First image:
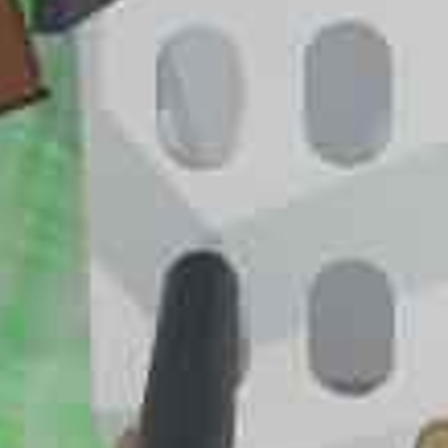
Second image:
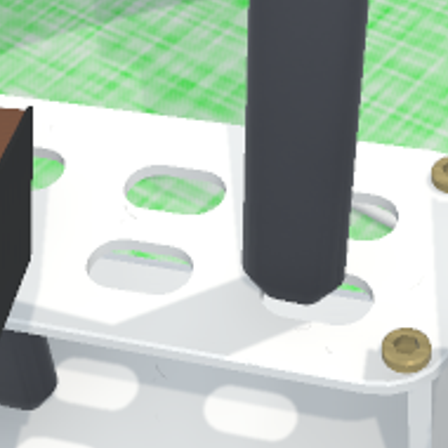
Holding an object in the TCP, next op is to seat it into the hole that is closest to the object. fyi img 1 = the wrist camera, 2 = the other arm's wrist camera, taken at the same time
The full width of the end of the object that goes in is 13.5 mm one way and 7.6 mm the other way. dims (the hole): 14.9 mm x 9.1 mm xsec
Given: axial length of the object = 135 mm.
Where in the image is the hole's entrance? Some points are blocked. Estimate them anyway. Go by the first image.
(207, 330)
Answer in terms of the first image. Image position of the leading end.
(204, 301)
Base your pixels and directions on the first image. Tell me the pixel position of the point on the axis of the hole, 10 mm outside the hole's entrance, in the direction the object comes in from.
(198, 350)
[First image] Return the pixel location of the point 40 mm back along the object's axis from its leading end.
(188, 426)
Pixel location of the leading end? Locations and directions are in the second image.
(292, 289)
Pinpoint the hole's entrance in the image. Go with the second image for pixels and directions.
(316, 295)
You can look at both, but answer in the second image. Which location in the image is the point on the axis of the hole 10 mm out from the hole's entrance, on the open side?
(312, 241)
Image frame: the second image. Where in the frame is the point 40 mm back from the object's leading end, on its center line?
(306, 44)
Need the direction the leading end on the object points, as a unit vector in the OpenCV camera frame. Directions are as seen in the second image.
[0.00, 0.76, 0.64]
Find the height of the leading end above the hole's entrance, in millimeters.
0.6 mm
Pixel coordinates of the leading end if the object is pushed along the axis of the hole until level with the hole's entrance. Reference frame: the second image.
(292, 292)
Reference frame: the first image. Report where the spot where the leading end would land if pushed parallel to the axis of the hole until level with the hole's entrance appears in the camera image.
(204, 300)
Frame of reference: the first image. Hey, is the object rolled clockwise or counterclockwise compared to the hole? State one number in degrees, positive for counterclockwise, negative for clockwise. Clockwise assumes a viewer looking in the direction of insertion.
2
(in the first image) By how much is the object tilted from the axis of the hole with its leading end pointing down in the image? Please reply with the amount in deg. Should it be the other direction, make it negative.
-5
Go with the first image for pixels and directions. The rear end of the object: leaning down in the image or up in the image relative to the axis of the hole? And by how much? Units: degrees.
Down, 5°
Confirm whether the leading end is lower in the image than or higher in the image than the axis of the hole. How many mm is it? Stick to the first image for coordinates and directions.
Higher, 3.2 mm
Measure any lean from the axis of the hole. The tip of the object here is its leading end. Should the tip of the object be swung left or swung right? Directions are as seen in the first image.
It should be swung right.
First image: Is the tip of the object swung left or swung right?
It's swung left.
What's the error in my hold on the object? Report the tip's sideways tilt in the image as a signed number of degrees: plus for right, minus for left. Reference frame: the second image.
-6°
